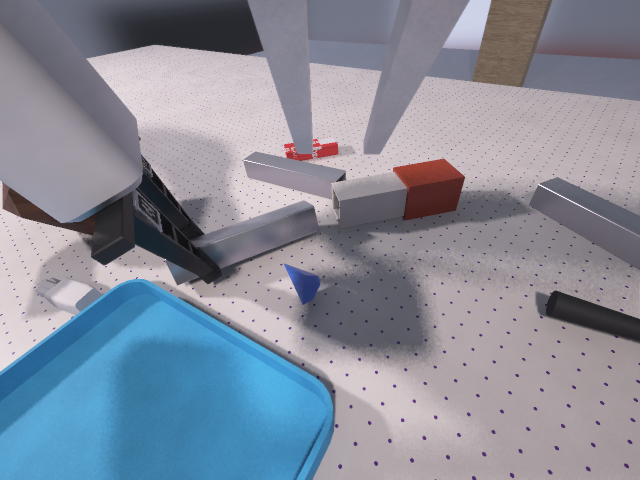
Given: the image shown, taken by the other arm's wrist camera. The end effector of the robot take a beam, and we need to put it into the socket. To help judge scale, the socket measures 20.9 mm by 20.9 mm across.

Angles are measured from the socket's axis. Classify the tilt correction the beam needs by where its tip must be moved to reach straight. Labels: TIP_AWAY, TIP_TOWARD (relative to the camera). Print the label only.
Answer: TIP_TOWARD
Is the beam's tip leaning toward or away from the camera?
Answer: It's leaning away from the camera.
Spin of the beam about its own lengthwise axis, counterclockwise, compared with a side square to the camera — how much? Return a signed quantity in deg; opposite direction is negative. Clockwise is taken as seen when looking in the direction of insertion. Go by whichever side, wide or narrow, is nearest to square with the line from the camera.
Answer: -22
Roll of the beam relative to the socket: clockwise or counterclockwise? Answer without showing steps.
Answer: counterclockwise
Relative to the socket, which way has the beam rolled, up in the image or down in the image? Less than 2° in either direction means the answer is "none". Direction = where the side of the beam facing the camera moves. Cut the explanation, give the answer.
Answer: up
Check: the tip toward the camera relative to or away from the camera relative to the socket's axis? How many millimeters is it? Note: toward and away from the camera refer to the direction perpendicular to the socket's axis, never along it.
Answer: Can't tell exactly from this view: somewhere between 8.0 mm toward and 11.0 mm away. I'd look again from closer, or from another side.
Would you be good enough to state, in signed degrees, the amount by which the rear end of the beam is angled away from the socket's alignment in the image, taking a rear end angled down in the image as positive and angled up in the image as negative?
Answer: +9°
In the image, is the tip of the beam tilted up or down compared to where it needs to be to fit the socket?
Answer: up
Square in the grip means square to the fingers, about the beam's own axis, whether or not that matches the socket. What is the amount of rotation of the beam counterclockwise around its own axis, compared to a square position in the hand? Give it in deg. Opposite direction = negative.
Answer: 17
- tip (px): [311, 215]
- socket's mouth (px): [335, 205]
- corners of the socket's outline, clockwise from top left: [331, 186], [338, 201], [339, 224], [333, 208]
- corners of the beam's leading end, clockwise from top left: [303, 199], [313, 205], [319, 231], [309, 223]
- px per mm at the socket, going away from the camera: 0.2
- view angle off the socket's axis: 80°
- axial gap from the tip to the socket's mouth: 20.1 mm
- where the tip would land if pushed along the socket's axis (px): [337, 210]
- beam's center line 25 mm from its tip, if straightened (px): [278, 221]
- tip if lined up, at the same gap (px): [310, 210]
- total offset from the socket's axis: 5.4 mm
